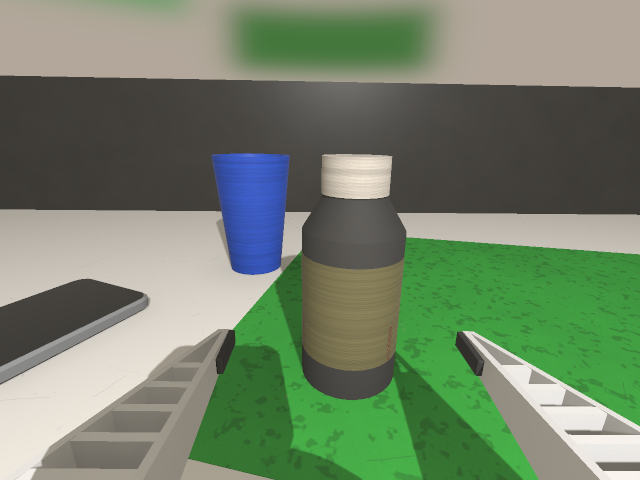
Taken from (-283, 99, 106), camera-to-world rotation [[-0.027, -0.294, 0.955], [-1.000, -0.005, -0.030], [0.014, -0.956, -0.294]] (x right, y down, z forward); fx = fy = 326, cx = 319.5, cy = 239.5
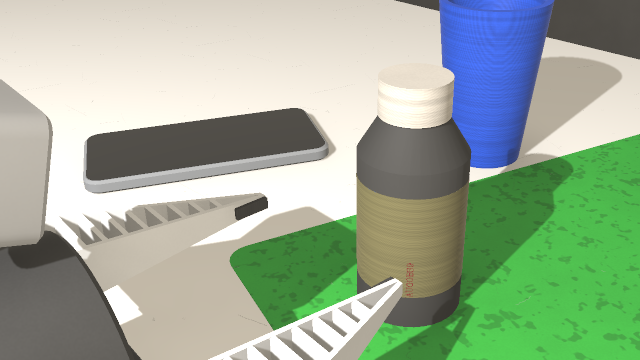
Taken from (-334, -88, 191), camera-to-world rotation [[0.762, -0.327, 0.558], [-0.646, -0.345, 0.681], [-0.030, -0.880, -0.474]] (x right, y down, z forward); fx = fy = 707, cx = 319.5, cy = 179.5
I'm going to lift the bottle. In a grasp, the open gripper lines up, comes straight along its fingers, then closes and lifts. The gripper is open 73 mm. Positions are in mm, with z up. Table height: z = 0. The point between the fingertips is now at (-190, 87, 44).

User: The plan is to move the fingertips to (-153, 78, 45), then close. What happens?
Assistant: It's held firmly, and lifts cleanly.
